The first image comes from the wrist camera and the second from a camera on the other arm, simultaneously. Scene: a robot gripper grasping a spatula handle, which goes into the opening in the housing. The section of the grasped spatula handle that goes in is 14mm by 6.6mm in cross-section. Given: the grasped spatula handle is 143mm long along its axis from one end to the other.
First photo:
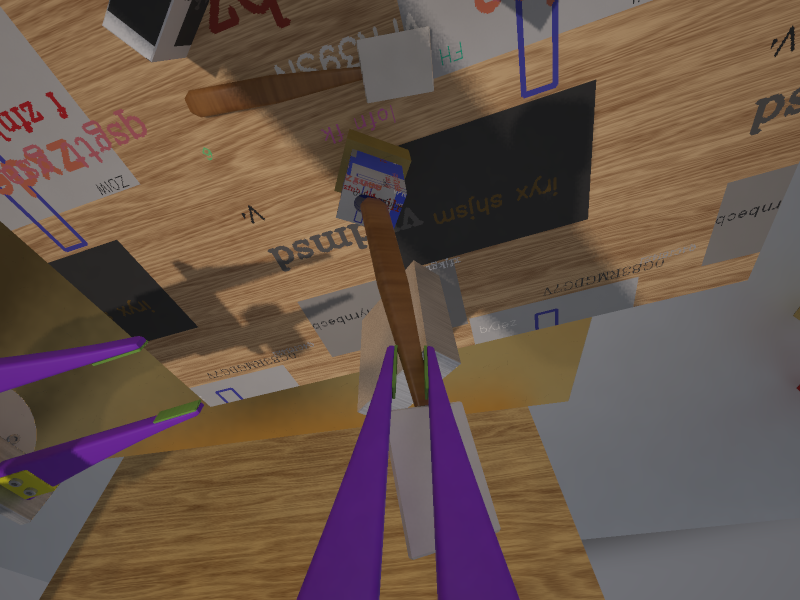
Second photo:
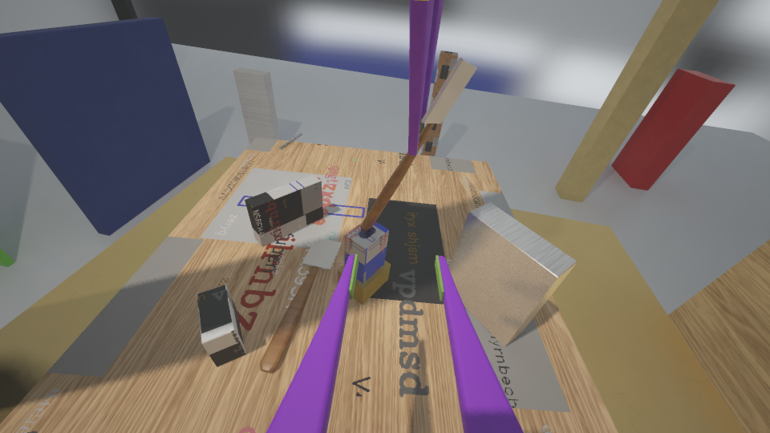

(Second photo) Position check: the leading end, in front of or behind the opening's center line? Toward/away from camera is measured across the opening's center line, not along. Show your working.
The second photo: leading end at (364, 229), opening at (367, 232)
The first photo: leading end at (372, 201), opening at (370, 206)
Let g be the gap along the axis, d the offset away from the second photo's camera, and s the offset to the right in the second photo
s ≈ -2.6 mm
In the second photo it looks 2.5 mm out along the axis: 0.73 g + 0.69 d + 0.01 s = 2.5
In the first photo it looks 0.8 mm across the axis (right is positive): 0.91 d + 0.41 s = 0.8
Solving: g = 1.5 mm, d = 2.1 mm
Answer: behind
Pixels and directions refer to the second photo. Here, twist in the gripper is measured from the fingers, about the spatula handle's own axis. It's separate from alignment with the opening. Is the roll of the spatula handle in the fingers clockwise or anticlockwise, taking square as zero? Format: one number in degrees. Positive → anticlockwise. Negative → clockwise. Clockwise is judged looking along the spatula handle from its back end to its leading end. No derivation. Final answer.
-22
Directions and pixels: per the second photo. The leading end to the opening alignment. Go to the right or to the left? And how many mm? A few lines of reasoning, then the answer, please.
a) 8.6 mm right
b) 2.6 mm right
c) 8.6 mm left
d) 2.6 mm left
Leading end at (364, 229), opening at (367, 232)
Gap along the axis ≈ 1.4 mm
Pushed straight in, it lands at (364, 230)
Its miss has a component of 3.1 px to the left
Scale that way ≈ 1.18 px/mm
Offset = 3.1 / 1.18 = 2.6 mm
Answer: b
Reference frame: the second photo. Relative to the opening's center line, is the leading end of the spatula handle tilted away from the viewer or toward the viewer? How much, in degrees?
3° toward
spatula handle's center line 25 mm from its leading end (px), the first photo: (381, 238)
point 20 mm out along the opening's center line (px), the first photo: (370, 223)
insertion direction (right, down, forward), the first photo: [-0.04, -0.62, 0.78]
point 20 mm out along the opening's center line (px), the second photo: (368, 214)
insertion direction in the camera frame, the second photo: [-0.10, 0.76, 0.64]
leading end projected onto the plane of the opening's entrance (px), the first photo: (372, 200)
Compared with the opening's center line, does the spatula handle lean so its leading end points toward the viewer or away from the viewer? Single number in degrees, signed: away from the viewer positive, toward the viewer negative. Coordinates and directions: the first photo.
-20
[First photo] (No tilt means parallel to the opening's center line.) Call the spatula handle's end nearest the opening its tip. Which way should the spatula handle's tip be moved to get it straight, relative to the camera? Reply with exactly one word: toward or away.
away
